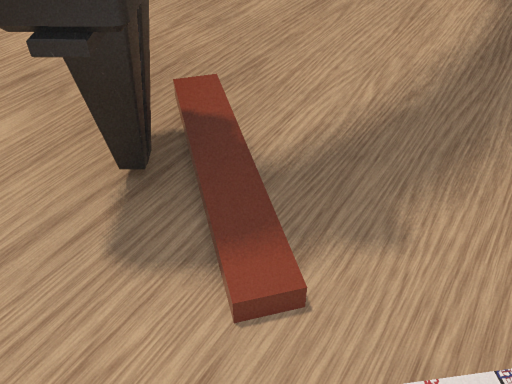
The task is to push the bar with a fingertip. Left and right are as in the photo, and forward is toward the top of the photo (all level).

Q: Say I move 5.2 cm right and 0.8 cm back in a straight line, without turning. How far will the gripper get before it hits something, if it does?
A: About 2.1 cm
